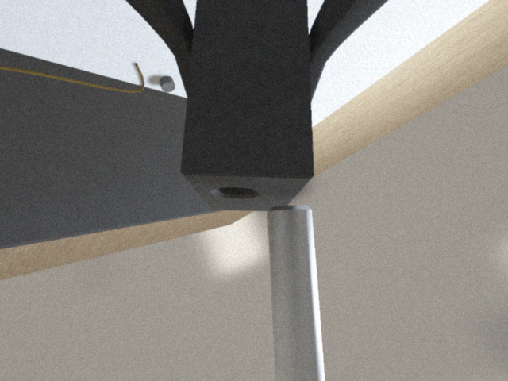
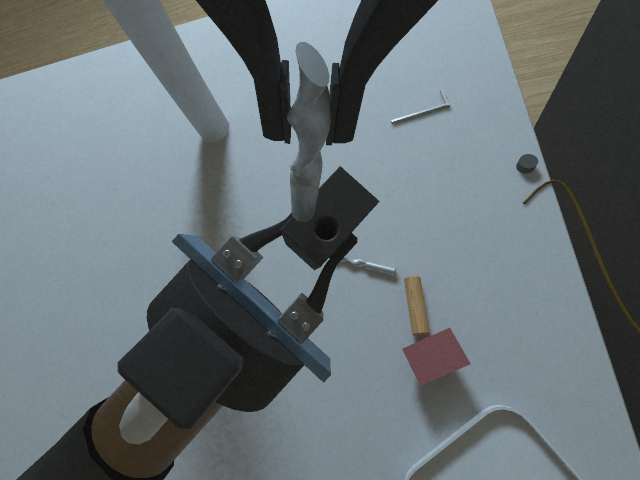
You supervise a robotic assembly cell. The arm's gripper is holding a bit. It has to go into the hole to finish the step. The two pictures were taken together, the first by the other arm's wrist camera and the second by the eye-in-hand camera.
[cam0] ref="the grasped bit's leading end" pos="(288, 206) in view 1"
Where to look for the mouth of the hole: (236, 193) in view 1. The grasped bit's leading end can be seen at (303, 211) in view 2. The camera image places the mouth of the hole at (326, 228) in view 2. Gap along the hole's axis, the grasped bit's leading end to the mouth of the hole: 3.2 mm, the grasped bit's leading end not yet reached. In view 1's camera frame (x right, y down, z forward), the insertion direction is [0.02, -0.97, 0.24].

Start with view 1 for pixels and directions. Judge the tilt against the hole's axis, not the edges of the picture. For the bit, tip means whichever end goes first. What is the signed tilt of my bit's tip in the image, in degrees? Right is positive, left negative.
-3°

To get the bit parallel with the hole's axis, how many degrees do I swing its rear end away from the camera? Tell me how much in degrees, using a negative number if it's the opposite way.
-5

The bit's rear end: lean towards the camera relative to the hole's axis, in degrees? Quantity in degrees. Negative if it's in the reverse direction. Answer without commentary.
-5
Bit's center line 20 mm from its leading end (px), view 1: (294, 302)
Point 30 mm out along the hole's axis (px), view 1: (230, 337)
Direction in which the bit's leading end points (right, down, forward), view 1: [-0.04, -0.99, 0.16]
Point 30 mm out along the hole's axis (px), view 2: (333, 214)
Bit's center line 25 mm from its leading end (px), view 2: (304, 189)
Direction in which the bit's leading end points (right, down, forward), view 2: [-0.07, 0.22, 0.97]
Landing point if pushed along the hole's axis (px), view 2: (303, 213)
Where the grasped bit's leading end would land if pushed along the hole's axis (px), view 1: (288, 193)
